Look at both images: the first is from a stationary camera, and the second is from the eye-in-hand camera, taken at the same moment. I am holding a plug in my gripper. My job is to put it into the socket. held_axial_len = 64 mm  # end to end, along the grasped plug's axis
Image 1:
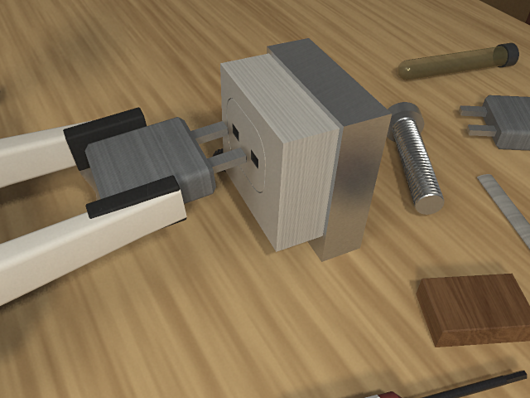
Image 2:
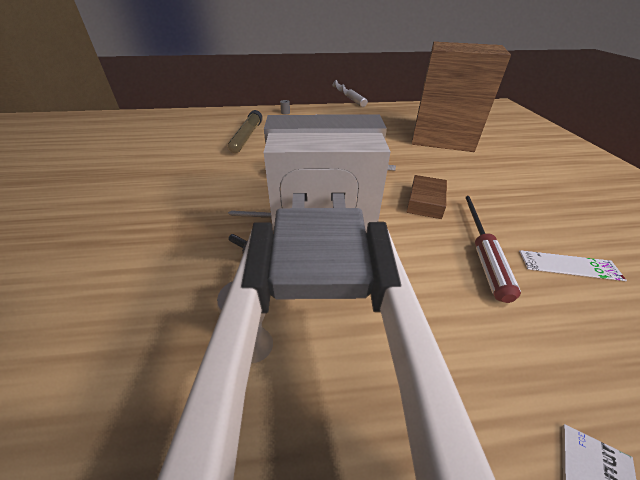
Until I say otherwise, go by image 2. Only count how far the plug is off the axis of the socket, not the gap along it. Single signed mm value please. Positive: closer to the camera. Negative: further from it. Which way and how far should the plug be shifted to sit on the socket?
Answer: -3.9

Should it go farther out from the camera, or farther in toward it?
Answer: Farther out from the camera, 3.9 mm.

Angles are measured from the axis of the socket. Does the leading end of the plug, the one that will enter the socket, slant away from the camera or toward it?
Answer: toward

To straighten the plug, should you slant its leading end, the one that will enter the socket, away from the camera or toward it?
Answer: away

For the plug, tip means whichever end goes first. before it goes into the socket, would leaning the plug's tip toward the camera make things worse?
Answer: yes
